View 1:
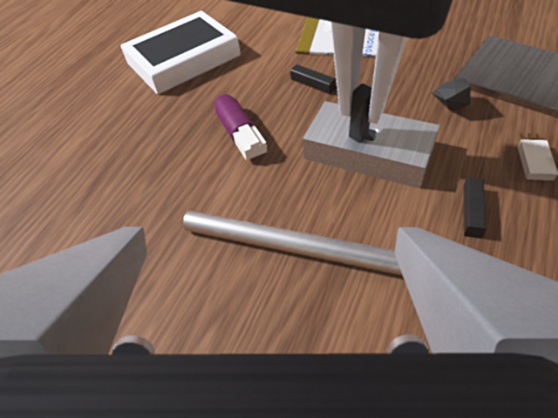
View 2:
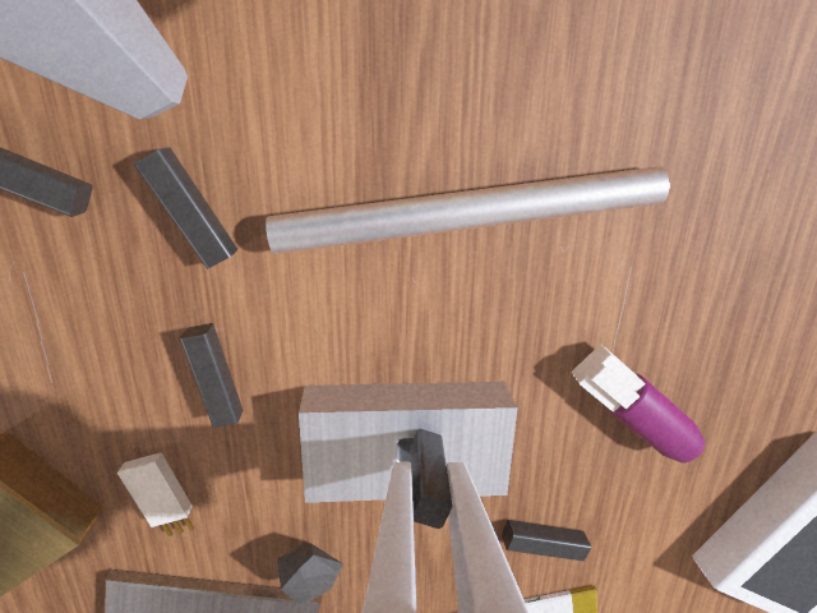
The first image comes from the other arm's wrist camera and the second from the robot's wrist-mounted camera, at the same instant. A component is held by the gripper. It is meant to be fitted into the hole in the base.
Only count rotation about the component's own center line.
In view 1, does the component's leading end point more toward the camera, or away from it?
away
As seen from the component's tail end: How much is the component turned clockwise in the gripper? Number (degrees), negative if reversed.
20
